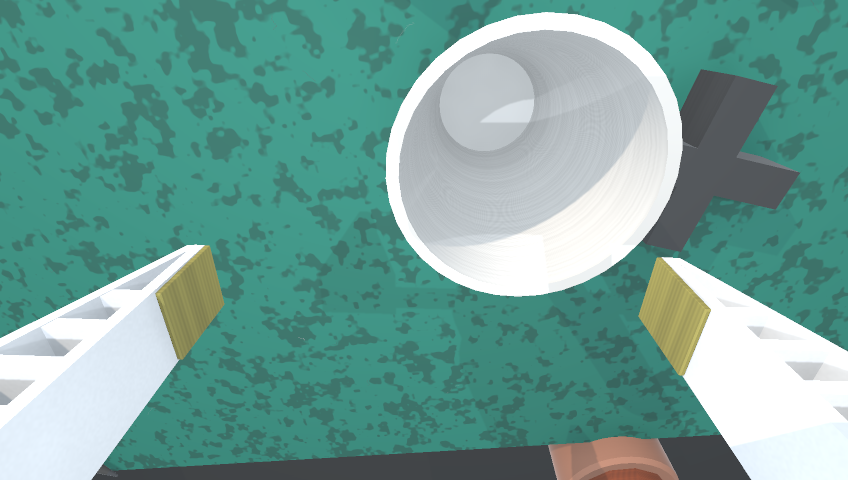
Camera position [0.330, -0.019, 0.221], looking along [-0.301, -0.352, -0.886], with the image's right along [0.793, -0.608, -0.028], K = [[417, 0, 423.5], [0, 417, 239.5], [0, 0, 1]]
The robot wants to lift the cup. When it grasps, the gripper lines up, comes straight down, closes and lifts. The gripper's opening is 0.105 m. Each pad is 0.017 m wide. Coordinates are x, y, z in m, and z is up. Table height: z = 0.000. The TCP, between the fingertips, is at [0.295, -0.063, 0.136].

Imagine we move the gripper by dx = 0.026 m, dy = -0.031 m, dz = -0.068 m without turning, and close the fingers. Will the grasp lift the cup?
No.

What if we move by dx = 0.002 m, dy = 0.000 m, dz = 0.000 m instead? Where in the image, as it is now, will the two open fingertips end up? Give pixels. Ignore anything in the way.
[222, 271] and [653, 283]

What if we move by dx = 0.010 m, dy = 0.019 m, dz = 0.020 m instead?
[122, 235] and [706, 250]

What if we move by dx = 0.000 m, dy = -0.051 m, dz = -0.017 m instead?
[365, 353] and [689, 364]

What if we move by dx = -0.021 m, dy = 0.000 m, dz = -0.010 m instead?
[185, 294] and [557, 305]

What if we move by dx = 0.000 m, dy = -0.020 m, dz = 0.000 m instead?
[277, 327] and [679, 339]

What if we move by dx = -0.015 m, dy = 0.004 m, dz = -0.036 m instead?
[231, 232] and [550, 240]

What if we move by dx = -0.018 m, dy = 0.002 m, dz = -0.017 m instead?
[200, 272] and [557, 282]

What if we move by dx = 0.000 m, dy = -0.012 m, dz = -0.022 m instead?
[282, 262] and [629, 271]
